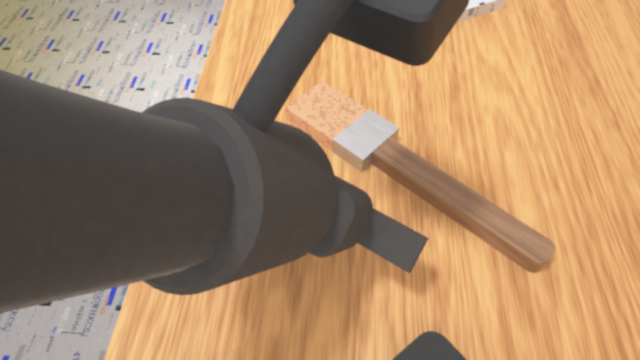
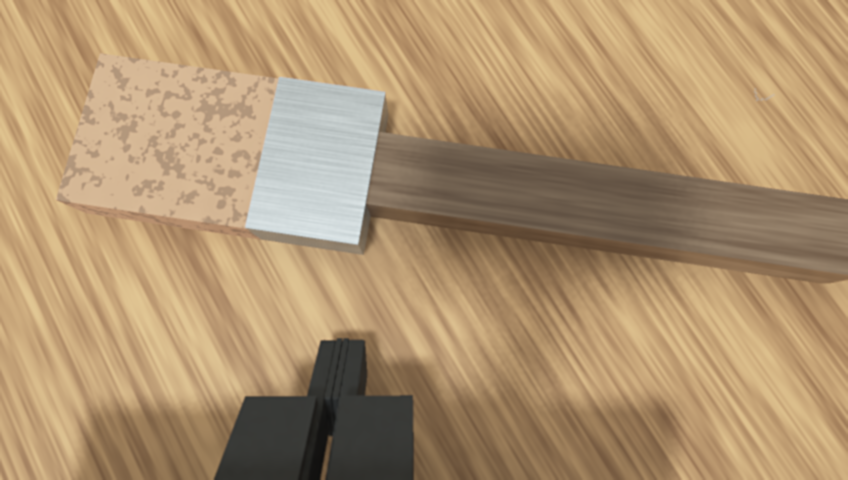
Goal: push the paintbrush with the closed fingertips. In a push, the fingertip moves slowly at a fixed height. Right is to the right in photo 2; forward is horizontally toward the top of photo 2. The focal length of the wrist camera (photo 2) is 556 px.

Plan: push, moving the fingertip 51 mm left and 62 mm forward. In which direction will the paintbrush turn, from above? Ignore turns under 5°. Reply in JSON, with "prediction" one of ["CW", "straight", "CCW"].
{"prediction": "CW"}
